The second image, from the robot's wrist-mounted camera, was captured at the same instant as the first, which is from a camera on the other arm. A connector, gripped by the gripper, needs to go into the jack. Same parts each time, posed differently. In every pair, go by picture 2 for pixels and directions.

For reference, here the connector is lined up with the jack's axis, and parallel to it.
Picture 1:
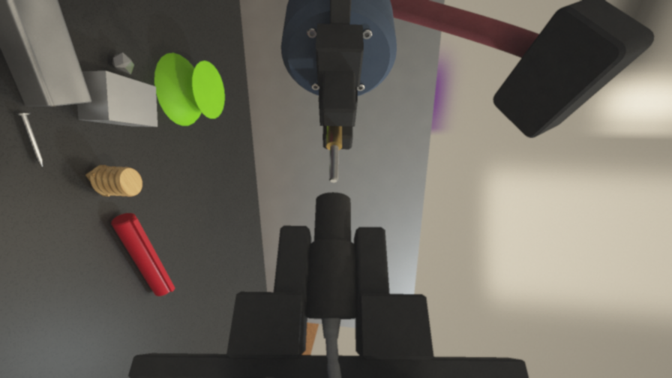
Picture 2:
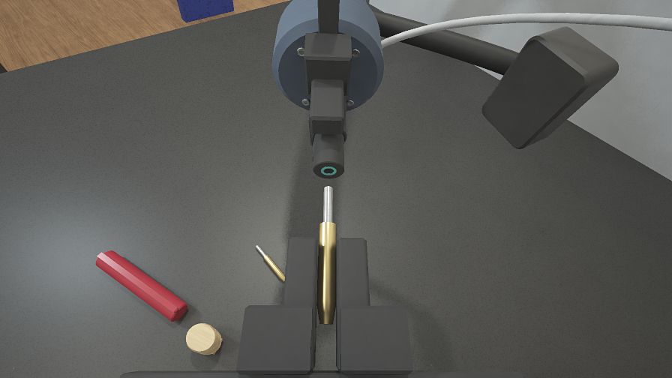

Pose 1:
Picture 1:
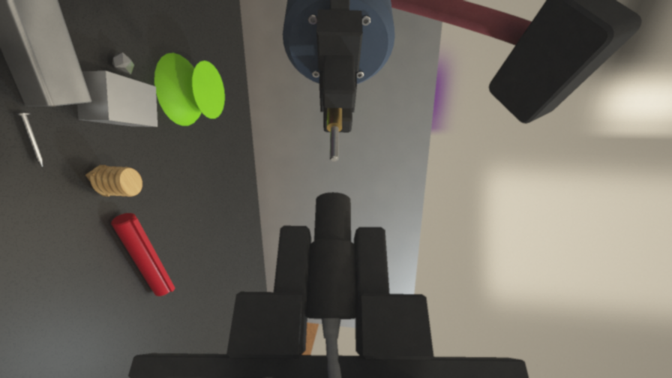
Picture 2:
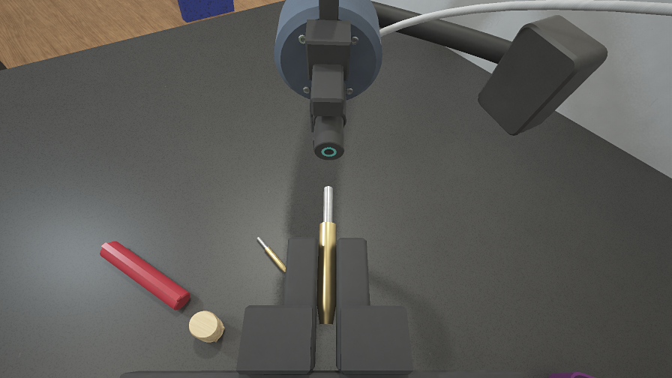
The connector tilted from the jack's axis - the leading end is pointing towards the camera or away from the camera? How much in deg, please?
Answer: 0°
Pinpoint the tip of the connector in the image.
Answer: (328, 187)
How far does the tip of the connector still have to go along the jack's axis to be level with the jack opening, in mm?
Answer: 19.6 mm

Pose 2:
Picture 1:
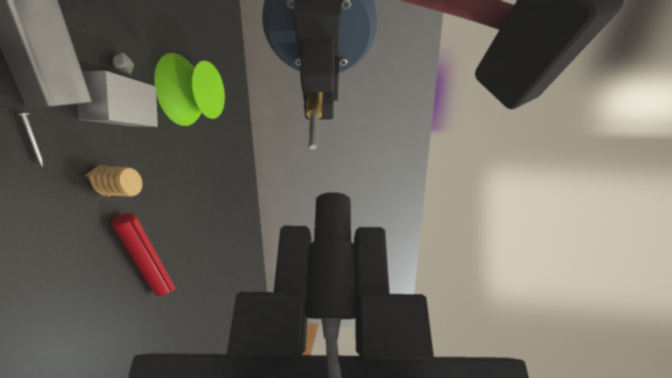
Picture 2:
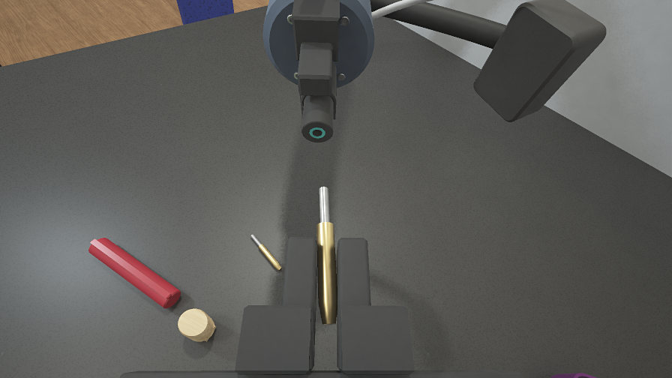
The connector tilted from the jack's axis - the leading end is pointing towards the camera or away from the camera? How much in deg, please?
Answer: 0°
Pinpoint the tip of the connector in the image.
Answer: (323, 188)
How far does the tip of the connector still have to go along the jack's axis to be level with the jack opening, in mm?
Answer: 23.6 mm

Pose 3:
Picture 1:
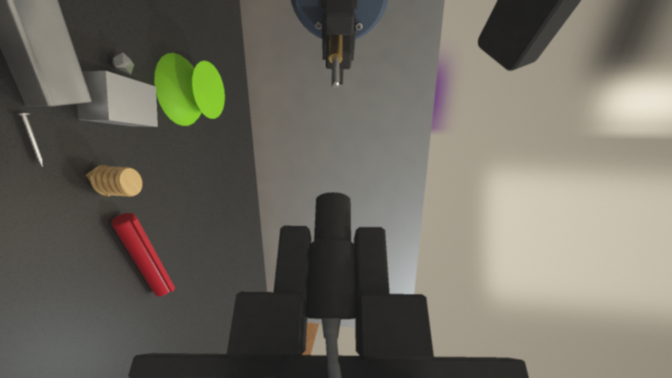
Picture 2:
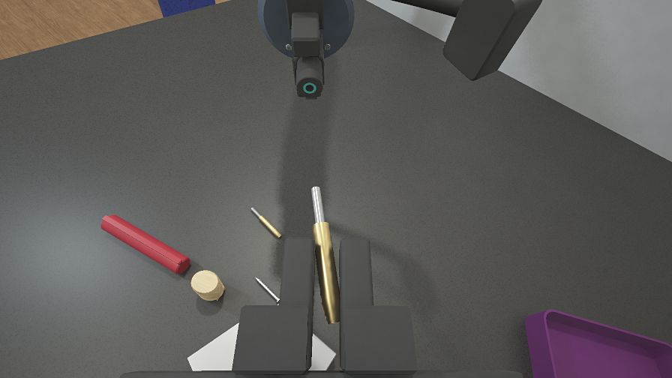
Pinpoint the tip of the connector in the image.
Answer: (315, 187)
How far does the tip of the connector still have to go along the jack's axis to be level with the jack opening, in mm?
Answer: 63.2 mm
